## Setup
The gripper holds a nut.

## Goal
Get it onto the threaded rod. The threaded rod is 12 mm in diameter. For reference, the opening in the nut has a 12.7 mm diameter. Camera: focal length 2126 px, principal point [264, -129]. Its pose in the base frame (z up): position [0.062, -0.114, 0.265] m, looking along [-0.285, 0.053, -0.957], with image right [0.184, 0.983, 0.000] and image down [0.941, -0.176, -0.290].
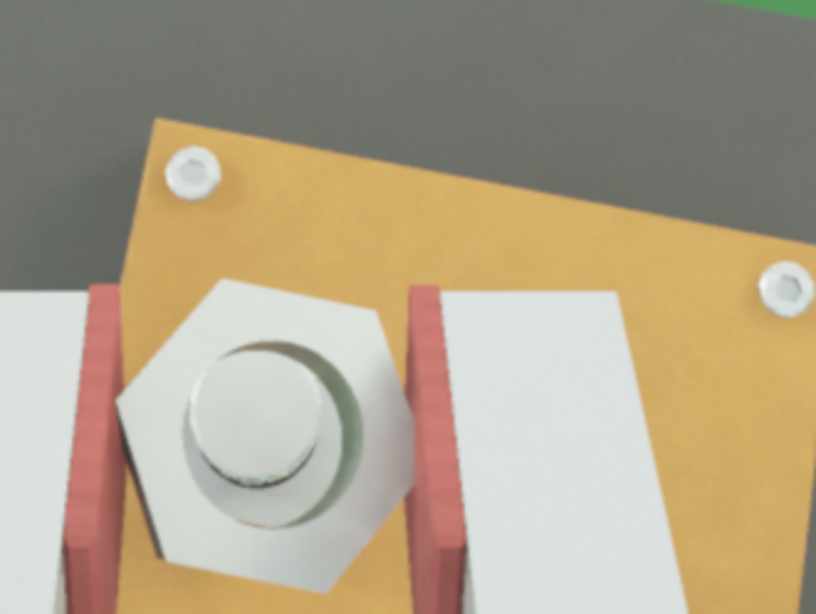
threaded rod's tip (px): [255, 409]
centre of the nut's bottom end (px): [256, 439]
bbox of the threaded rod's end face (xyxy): [190, 343, 320, 477]
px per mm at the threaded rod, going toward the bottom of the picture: 11.7
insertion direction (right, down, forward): [0.00, 0.29, 0.96]
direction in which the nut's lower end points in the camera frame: [-0.12, 0.29, 0.95]
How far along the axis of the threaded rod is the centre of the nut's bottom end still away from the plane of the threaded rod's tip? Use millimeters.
Can't tell exactly when looking along the axis: probably 21 to 41 mm. A look from the side would help.
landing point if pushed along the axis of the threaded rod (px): [257, 451]
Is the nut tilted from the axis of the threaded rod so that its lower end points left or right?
left
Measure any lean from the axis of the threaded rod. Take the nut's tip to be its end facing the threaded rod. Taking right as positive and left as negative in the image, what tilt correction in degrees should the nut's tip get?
7°
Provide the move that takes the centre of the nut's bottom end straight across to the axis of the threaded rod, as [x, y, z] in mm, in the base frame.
[-3.5, 0.5, 0.0]
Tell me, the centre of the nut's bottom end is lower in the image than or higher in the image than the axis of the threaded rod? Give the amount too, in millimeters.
3.5 mm lower
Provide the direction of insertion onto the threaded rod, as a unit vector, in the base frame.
[0.00, 0.00, -1.00]
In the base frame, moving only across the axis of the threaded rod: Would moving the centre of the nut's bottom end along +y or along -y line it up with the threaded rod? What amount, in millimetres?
0.5 mm +y
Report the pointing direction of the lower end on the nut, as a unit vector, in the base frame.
[-0.02, -0.12, -0.99]
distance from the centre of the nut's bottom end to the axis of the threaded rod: 3.5 mm
